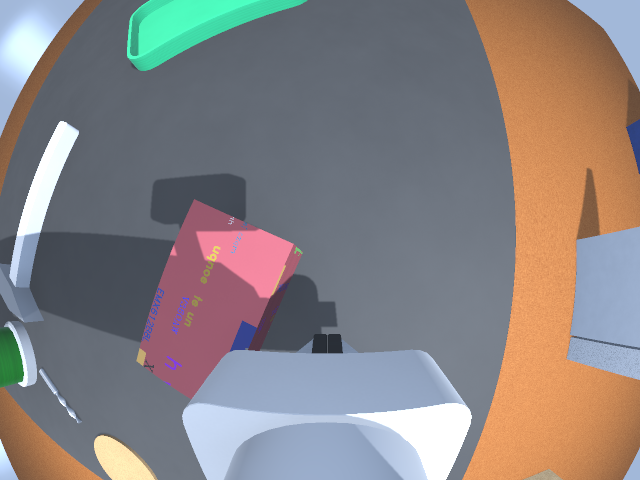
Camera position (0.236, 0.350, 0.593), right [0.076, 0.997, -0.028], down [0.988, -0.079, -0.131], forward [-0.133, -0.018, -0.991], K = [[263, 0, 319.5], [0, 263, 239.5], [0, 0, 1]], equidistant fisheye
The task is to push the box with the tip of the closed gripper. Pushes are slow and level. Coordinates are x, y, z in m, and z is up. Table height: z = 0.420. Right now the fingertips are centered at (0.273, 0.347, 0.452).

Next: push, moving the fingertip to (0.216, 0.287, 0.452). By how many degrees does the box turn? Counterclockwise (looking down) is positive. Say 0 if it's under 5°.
45

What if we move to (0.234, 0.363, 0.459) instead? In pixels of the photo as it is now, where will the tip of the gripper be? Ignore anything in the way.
(352, 269)

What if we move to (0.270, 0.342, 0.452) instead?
(316, 338)
